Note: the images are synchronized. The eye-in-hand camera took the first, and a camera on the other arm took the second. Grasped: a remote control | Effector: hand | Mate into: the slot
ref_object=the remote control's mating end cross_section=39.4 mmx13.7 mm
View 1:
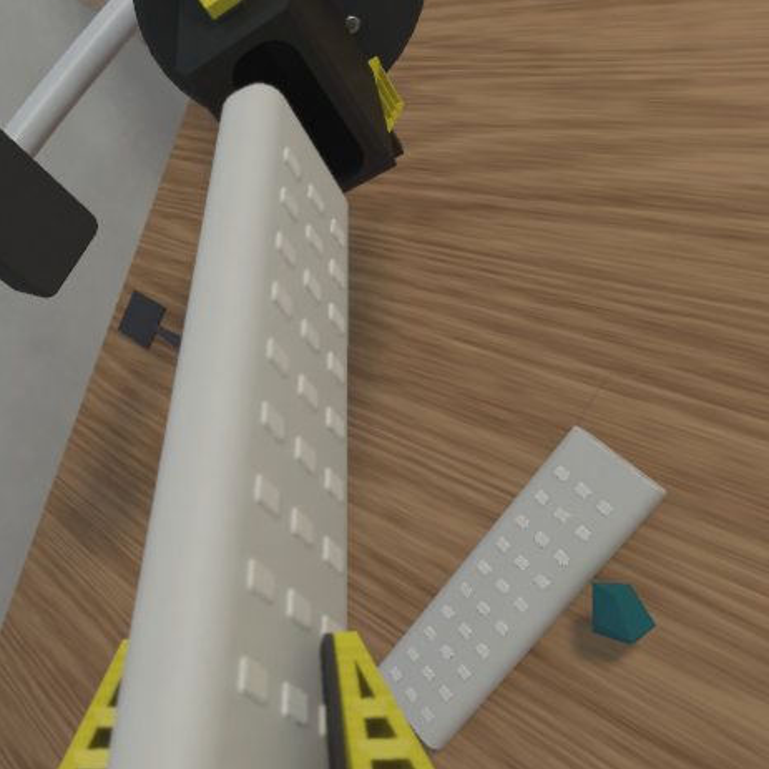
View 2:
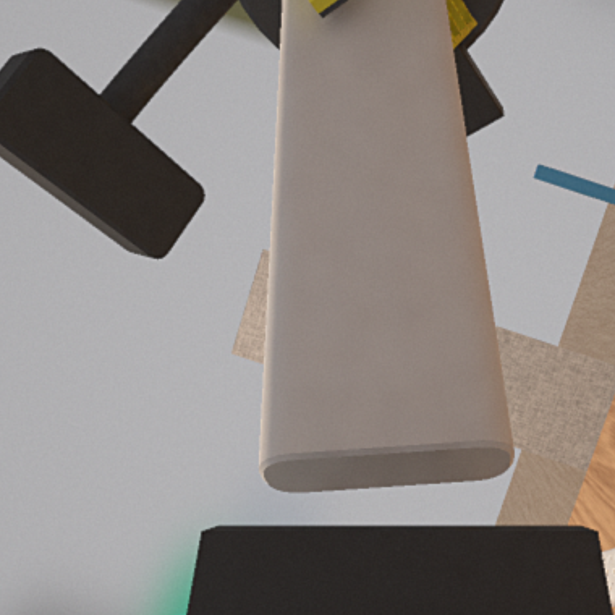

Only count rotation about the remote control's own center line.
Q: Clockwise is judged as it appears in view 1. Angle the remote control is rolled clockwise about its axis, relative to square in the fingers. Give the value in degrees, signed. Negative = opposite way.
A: -31

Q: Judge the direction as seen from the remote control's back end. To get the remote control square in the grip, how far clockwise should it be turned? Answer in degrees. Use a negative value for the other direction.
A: 31

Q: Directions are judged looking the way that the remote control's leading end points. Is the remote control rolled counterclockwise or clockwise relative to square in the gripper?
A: counterclockwise

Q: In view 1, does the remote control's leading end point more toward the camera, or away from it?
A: away

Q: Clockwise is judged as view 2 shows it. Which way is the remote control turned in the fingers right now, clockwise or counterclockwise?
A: clockwise
